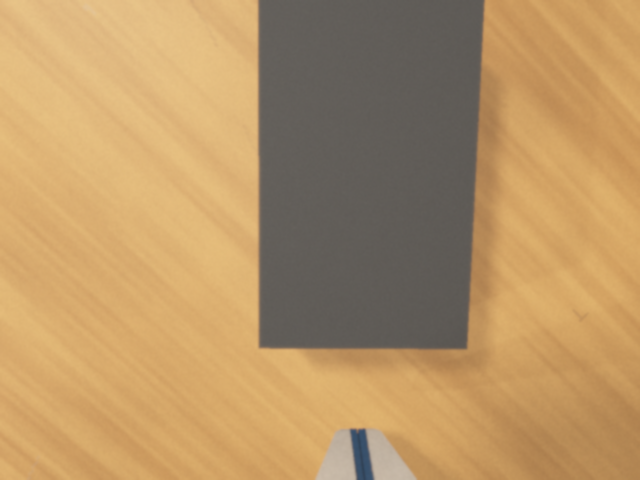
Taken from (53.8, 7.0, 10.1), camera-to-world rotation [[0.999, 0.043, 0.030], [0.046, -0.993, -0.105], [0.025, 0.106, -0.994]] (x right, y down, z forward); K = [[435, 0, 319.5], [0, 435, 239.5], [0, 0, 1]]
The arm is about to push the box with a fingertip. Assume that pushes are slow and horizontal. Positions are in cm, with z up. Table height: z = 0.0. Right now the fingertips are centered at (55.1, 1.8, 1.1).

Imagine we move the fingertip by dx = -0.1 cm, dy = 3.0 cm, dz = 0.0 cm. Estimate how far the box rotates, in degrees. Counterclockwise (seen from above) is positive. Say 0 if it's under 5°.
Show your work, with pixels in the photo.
The push goes from (357, 435) to (358, 302).
In the photo, it goes mostly up.
The center of mass is at (361, 179).
The push's line passes through the center of mass.
Pushing up, through the center of mass, slides it with almost no turn.
Answer: 0

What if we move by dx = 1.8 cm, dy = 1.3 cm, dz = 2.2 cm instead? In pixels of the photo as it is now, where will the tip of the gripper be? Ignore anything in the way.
(483, 441)
